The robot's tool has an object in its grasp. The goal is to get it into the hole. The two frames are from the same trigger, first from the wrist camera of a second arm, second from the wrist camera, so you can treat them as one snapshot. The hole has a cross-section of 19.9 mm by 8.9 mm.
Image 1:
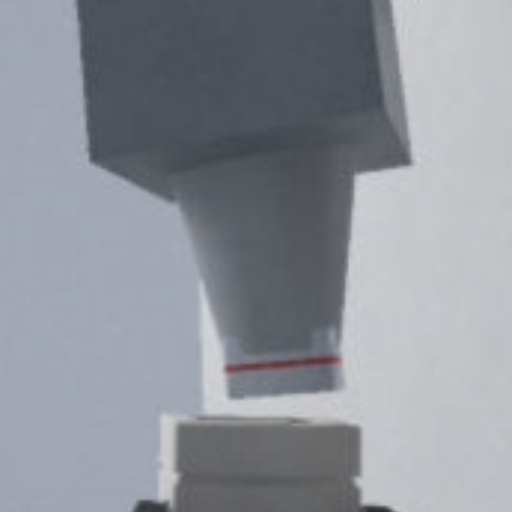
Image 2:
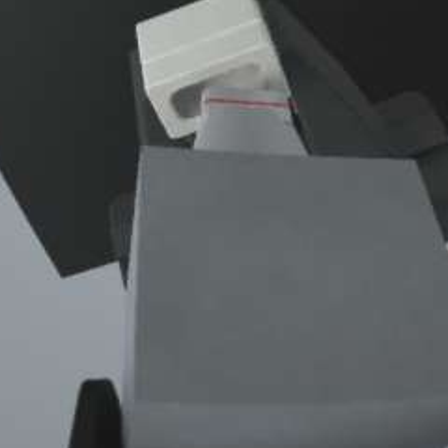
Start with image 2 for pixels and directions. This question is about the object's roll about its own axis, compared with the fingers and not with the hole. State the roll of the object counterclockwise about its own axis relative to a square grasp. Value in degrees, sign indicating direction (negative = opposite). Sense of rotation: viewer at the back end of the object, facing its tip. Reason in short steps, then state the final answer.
Across its tip, its midline runs from [203, 97] to [283, 103]
Square in the fingers, that would run from [203, 106] to [284, 94]
So it's rolled about 17° clockwise
Answer: -17
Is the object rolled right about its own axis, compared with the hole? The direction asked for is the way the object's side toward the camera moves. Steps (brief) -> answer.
Across its tip, its midline runs from [203, 97] to [283, 103]
Matched to the hole, that would run from [205, 111] to [282, 89]
So it's rolled about 26° right
Answer: Yes
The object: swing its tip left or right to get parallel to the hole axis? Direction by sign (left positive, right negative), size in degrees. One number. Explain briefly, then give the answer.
Tip at [243, 100]
50 mm back along its center line: [269, 303]
If it were straight, that would be at [306, 305]
The difference has a component of 35.0 px left
At about 6.49 px/mm, that's 35.0 / 6.49 = 5.4 mm
Its back end leans asin(5.4 / 50) = 6° that way, so its tip points right
Answer: +6
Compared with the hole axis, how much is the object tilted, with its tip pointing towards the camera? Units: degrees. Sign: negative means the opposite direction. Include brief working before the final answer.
Tip at [243, 100]
50 mm back along its center line: [269, 303]
If it were straight, that would be at [306, 305]
The difference has a component of 10.4 px closer to the camera
At about 3.23 px/mm, that's 10.4 / 3.23 = 3.2 mm
Its back end leans asin(3.2 / 50) = 4° that way, so its tip points farther from the camera
Answer: -4
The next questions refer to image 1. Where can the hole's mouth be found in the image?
[256, 419]
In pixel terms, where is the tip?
[285, 395]
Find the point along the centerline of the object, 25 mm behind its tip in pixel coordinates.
[268, 233]
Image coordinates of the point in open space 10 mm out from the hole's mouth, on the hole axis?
[257, 353]
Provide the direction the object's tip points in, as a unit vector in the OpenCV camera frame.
[0.08, 0.98, -0.16]
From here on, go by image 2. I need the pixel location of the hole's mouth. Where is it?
[219, 93]
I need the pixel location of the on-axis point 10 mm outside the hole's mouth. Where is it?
[228, 126]
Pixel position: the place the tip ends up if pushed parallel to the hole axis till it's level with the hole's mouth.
[240, 89]
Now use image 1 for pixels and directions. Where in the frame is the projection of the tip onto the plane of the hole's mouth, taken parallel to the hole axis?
[285, 420]
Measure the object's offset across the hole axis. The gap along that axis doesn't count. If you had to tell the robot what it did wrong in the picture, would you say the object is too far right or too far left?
I'd say it's too far right.
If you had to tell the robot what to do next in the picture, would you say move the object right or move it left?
I'd say move it left.
